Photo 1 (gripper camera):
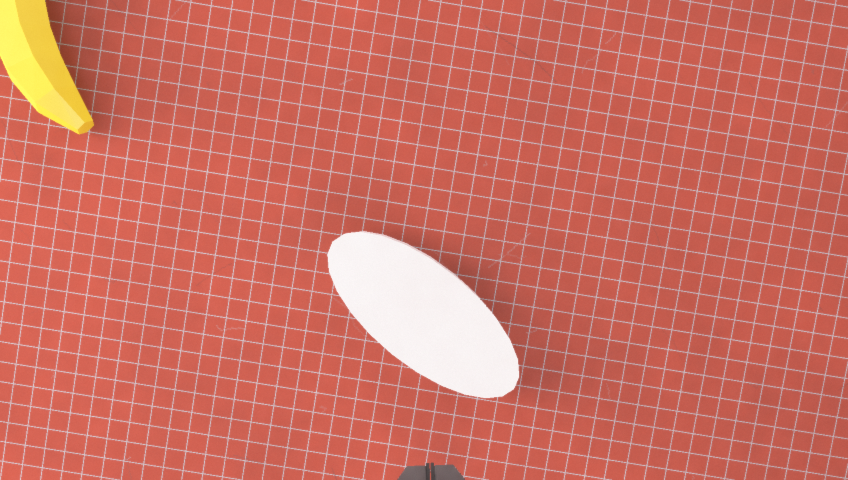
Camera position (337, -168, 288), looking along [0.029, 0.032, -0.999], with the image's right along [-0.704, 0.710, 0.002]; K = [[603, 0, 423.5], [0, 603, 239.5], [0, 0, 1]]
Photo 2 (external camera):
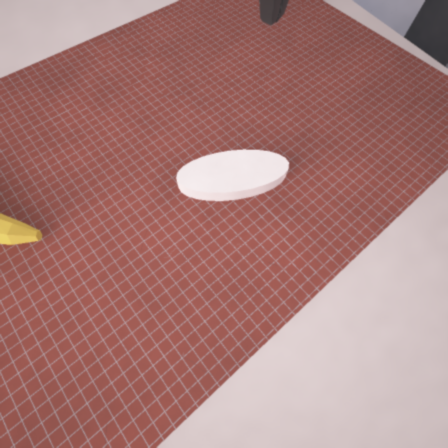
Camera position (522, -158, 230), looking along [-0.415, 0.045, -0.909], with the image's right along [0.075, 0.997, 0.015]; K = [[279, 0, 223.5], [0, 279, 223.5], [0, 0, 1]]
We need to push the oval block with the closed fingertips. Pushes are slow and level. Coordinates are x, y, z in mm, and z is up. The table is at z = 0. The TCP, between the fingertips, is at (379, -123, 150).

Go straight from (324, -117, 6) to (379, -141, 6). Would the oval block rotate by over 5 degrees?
No
